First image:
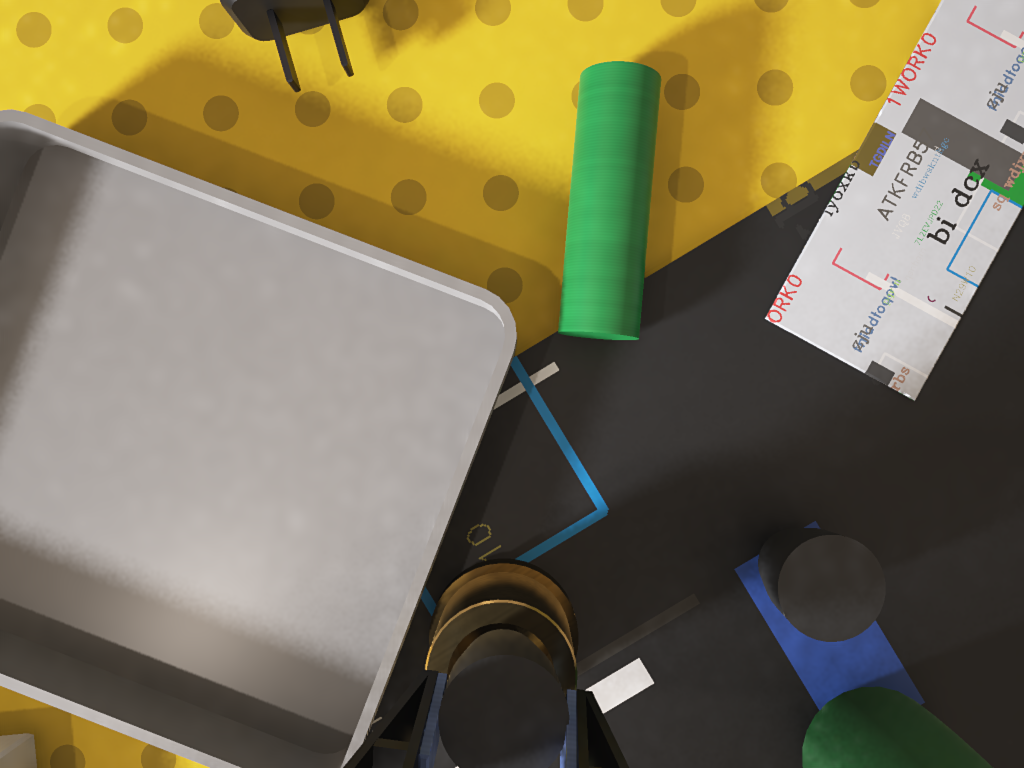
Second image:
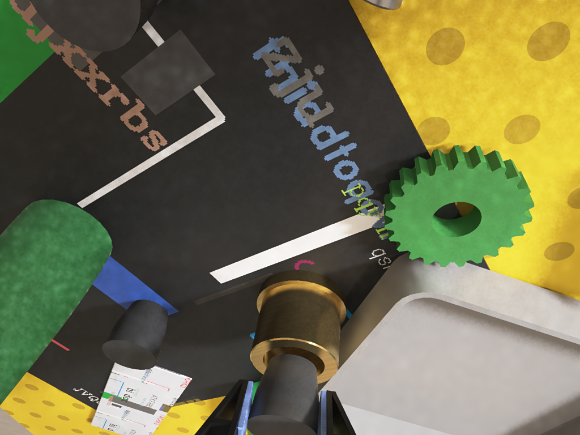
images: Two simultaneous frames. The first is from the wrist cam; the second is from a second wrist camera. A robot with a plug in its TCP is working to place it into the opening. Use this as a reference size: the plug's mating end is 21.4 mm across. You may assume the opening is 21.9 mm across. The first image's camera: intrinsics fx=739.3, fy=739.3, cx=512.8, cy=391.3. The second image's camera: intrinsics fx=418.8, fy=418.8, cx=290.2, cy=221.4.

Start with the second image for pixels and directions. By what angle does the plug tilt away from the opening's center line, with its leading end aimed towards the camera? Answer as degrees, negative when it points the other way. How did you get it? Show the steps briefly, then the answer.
If it were straight, the plug would be seen about 62° from end-on
It's seen about 62° from end-on
Its rear end leans 62 - 62 = 0°
Final answer: 0

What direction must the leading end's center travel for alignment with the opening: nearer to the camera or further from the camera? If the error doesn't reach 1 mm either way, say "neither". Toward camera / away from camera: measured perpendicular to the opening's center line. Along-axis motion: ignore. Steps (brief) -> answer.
The second image: leading end at [292, 367], opening at [293, 363]
The first image: leading end at [502, 670], opening at [501, 676]
Let g be the gap along the axis, d the offset away from the second image's camera, and s the offset to the right in the second image
s ≈ -0.1 mm
In the second image it looks 1.1 mm out along the axis: 0.88 g + 0.48 d = 1.1
In the first image it looks -1.2 mm out along the axis: 0.37 g - 0.93 d - 0.05 s = -1.2
Solving: g = 0.4 mm, d = 1.5 mm
Final answer: nearer

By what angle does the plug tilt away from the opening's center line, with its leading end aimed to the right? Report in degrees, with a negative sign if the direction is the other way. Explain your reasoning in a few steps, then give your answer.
Leading end at [292, 367]
20 mm back along its center line: [282, 424]
If it were straight, that would be at [284, 425]
The difference has a component of 2.4 px to the left
At about 3.16 px/mm, that's 2.4 / 3.16 = 0.8 mm
Its rear end leans asin(0.8 / 20) = 2° that way, so its leading end points to the right
Final answer: 2

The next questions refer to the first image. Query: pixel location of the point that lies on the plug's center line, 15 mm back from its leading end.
[503, 702]

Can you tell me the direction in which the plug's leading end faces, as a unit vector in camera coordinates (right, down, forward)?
[-0.03, -0.01, 1.00]

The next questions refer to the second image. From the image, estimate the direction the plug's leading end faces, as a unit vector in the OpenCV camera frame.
[0.17, -0.66, 0.73]

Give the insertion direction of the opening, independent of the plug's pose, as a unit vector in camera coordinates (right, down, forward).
[0.13, -0.67, 0.73]

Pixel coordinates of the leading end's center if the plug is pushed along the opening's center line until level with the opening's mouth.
[293, 366]

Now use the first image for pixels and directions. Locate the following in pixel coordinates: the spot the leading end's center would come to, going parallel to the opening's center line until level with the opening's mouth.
[502, 669]

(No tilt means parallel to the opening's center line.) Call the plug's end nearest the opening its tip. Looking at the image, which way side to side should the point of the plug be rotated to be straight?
Right

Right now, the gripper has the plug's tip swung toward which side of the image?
Left
